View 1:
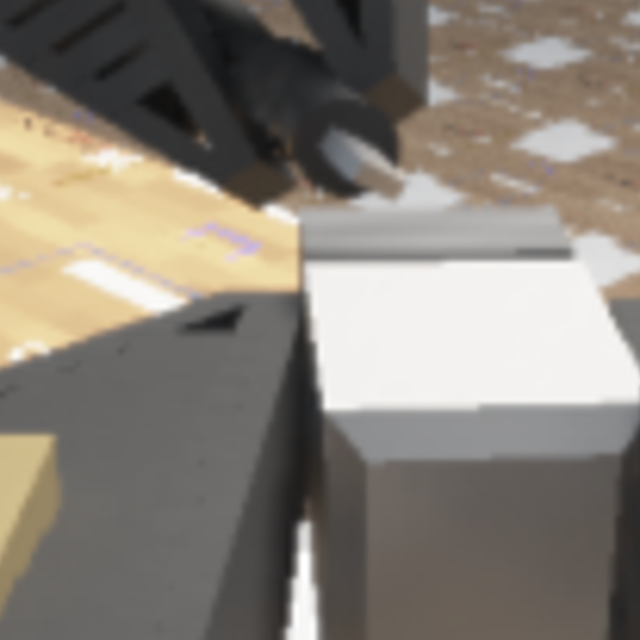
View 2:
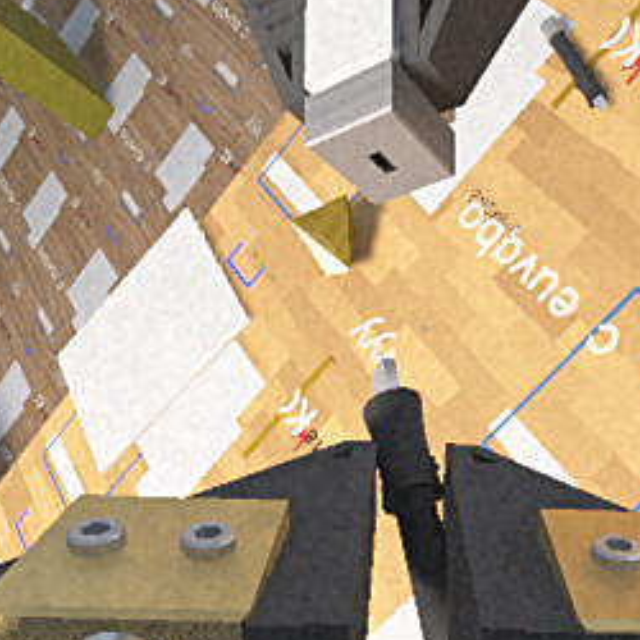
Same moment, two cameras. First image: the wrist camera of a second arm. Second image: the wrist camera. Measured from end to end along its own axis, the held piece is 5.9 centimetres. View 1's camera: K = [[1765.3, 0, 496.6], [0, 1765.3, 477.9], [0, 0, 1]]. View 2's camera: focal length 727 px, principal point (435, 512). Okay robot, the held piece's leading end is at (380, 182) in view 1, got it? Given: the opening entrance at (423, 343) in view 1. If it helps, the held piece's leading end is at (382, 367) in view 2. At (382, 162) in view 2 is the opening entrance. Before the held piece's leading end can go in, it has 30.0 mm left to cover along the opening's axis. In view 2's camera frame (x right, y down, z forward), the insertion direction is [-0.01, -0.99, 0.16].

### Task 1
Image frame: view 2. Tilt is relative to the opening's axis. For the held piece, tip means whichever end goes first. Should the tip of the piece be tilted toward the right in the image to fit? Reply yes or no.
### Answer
yes

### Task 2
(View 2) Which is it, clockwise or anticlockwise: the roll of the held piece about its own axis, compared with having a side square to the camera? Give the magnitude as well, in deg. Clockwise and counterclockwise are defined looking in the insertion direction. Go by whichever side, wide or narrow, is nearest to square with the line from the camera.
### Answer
Hard to tell from this view: probably between 53° clockwise and 22° clockwise. I'd look again from closer, or from another side.

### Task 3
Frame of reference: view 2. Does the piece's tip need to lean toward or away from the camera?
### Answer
It needs to lean toward the camera.

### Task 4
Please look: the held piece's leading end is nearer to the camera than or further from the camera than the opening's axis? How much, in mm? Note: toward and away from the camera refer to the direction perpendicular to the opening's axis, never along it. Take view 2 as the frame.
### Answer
0.0 mm

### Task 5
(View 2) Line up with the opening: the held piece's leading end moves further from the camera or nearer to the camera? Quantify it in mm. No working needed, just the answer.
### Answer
0.0 mm

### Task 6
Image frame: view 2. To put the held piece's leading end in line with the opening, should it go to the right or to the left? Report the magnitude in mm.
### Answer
0.0 mm

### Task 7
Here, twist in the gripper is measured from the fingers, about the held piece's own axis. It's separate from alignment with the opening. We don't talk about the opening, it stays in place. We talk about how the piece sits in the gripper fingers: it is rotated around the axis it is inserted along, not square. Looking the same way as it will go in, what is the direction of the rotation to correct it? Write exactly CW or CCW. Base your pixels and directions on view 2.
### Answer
CCW

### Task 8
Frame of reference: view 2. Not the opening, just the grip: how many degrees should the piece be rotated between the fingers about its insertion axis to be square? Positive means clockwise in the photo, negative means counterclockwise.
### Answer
-22°

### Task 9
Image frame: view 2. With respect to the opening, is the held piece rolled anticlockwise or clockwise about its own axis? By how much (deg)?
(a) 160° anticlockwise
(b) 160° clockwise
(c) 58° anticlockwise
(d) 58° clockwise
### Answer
d

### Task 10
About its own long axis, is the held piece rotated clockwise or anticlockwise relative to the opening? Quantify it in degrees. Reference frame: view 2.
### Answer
Clockwise, 58°
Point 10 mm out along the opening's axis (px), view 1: (406, 281)
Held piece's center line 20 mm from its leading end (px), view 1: (285, 85)
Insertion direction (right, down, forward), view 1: [0.14, 0.46, -0.88]
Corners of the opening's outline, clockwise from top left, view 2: (366, 156), (379, 150), (398, 169), (385, 174)
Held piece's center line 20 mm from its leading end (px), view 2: (413, 500)
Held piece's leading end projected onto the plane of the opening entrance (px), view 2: (382, 162)
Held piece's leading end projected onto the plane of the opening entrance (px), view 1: (423, 344)
